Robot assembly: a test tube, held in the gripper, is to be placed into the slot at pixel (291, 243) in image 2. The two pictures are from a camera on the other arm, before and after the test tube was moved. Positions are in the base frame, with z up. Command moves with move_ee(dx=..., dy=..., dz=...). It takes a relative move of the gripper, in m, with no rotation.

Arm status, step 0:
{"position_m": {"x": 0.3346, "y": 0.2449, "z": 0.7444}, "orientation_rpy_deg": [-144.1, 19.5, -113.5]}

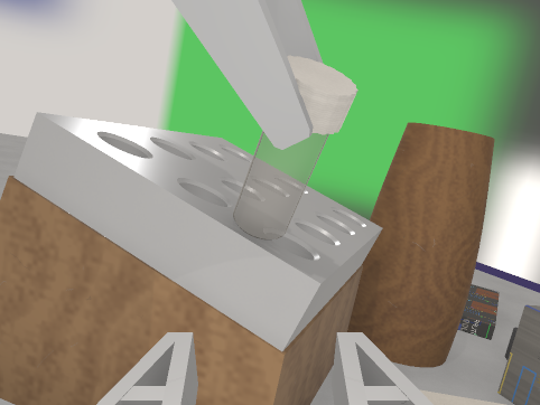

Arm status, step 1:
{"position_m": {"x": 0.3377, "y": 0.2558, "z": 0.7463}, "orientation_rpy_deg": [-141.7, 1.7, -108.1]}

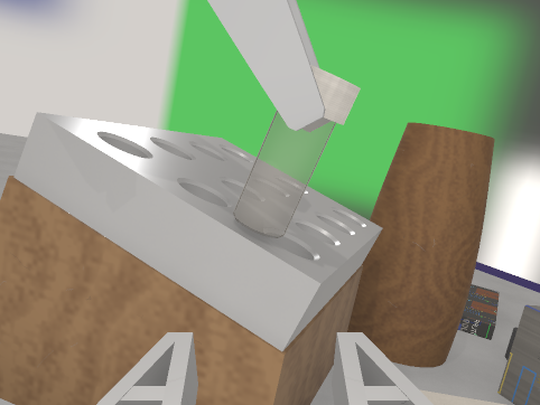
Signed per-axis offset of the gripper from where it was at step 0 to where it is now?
{"x": 0.0031, "y": 0.0109, "z": 0.0019}

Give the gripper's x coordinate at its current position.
0.3377 m
